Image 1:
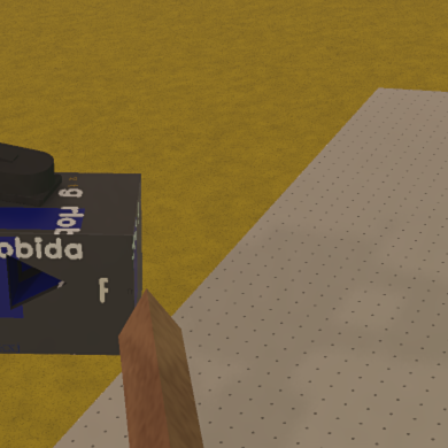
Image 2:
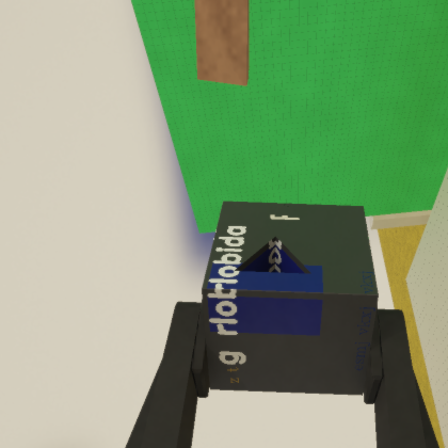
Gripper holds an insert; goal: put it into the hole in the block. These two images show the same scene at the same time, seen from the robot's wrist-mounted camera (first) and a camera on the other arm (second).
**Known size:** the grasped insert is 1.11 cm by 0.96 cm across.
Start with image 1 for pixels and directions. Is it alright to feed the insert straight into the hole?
Not yet. Tilt the insert's rear end 8 degrees to the left, pivoting on its tip. Roll it 27 degrees anticlockwise, as seen from its rear end. Move the insert 23.2 mm to the left and 14.3 mm away from the viewer. Then slide it straight in.
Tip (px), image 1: (148, 317)
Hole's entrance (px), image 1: (27, 282)
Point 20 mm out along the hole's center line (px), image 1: (9, 347)
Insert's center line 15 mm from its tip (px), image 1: (157, 375)
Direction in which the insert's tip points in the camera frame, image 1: [-0.15, -0.44, 0.89]
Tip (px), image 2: (231, 80)
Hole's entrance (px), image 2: (273, 259)
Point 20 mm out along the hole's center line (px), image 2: (275, 155)
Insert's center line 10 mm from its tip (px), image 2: (230, 22)
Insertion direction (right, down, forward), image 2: [-0.03, 0.79, 0.61]
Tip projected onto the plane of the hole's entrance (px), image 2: (234, 191)
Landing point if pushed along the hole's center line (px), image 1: (155, 244)
